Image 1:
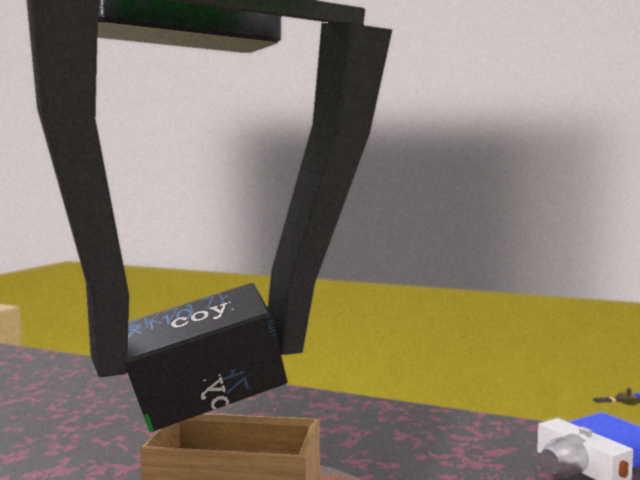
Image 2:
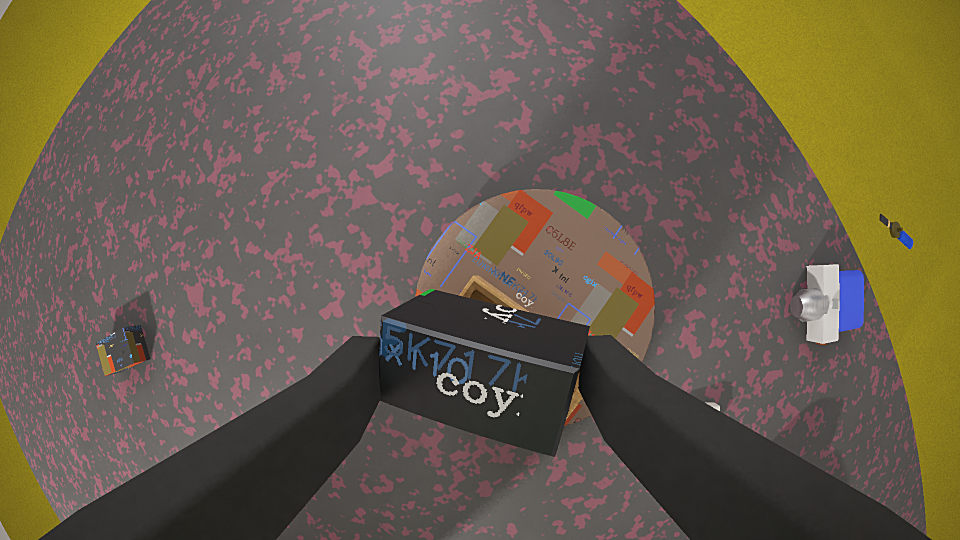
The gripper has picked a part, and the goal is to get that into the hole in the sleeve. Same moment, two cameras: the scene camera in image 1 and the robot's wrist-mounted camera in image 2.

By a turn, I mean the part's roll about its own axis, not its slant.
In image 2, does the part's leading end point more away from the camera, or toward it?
Away

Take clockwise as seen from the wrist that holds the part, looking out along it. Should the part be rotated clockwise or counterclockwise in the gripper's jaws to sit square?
Counterclockwise

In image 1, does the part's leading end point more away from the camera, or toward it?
Away

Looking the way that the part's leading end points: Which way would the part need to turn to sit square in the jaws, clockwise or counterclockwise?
Counterclockwise
